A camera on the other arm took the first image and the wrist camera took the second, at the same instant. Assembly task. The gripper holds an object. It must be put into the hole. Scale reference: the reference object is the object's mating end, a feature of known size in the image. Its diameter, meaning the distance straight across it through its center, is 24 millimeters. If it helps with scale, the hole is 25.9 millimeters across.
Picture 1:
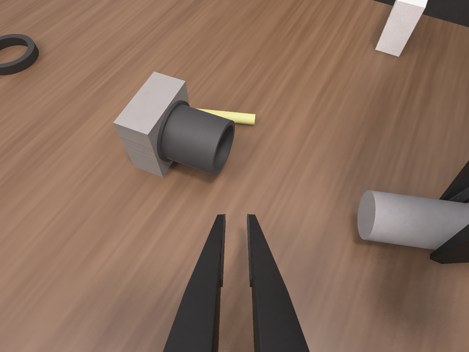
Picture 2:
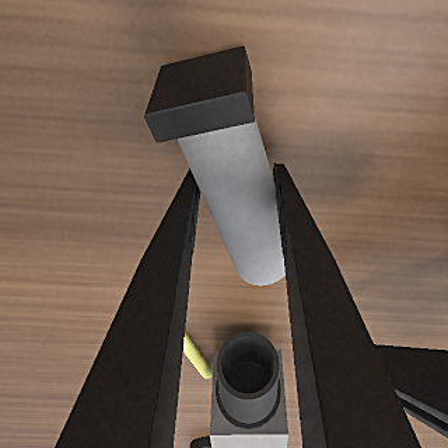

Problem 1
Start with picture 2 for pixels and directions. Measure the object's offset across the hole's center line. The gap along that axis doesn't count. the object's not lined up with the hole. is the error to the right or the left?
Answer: to the right
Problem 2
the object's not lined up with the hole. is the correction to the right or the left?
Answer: to the left
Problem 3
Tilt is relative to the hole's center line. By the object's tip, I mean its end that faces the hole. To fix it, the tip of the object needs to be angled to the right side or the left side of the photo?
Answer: It needs to be angled to the left side.
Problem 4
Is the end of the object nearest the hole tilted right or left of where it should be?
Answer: right
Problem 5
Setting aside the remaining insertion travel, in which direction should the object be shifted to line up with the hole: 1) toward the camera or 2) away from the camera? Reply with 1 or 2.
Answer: 1
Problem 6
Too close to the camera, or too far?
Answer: Too far.
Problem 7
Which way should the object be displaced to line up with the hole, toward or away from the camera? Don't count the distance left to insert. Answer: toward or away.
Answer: toward
